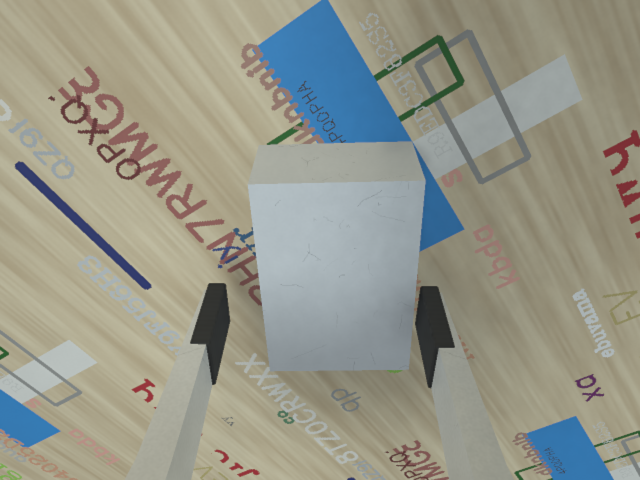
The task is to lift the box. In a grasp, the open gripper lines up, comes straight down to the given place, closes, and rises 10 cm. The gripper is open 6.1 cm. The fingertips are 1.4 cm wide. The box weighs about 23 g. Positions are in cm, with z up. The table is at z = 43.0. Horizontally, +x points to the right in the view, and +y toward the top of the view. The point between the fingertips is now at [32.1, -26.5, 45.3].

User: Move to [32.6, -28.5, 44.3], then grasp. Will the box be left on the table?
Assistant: No

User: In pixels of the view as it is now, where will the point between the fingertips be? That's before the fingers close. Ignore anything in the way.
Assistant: [337, 328]

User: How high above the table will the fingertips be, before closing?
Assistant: 1.3 cm

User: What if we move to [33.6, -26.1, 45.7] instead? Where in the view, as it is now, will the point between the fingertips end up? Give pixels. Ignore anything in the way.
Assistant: [371, 301]

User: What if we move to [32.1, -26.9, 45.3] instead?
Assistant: [322, 313]

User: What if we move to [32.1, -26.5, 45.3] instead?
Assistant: [322, 304]

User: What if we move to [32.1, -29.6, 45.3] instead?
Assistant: [322, 369]
